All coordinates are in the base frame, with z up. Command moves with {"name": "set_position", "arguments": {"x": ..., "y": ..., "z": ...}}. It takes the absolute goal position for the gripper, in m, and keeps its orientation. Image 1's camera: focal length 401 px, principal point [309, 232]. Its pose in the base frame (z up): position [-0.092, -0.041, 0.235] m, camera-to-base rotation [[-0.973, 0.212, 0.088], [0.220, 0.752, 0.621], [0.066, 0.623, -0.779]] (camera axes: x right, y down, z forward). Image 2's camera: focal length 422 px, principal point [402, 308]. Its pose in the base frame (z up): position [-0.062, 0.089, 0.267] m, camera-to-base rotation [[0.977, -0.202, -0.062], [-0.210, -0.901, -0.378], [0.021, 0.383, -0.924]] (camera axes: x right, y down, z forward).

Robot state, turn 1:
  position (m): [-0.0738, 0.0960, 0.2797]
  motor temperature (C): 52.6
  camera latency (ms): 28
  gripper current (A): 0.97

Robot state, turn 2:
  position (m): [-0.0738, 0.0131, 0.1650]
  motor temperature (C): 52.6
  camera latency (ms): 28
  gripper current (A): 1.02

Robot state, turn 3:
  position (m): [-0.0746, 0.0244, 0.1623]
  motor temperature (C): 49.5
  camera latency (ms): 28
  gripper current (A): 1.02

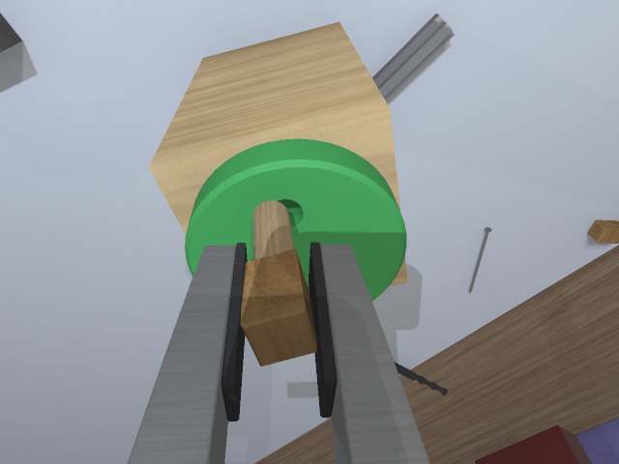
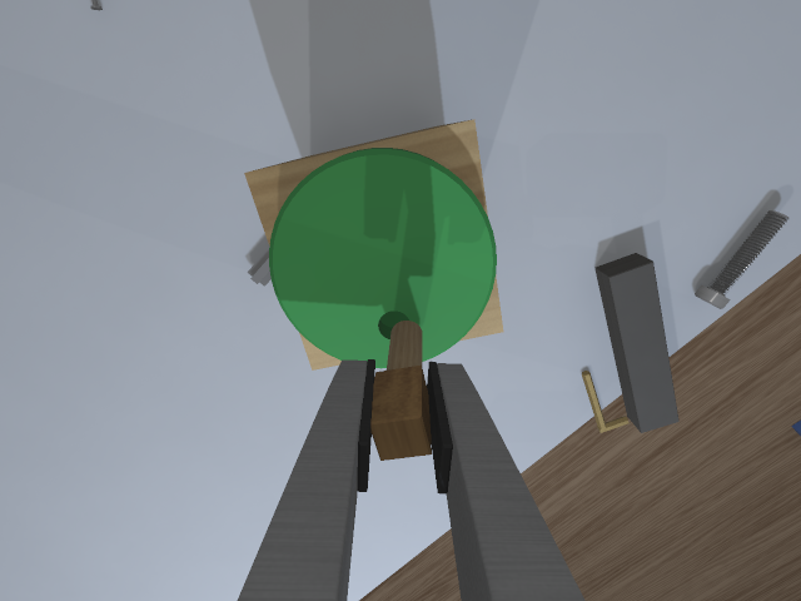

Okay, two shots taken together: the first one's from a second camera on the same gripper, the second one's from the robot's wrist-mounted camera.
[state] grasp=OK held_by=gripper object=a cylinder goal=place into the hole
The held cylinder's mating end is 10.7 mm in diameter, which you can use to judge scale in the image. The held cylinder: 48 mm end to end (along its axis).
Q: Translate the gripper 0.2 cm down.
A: {"name": "set_position", "arguments": {"x": -0.0746, "y": 0.0244, "z": 0.1603}}

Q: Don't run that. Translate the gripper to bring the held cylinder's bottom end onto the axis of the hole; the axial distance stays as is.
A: {"name": "set_position", "arguments": {"x": -0.0784, "y": 0.0270, "z": 0.1623}}
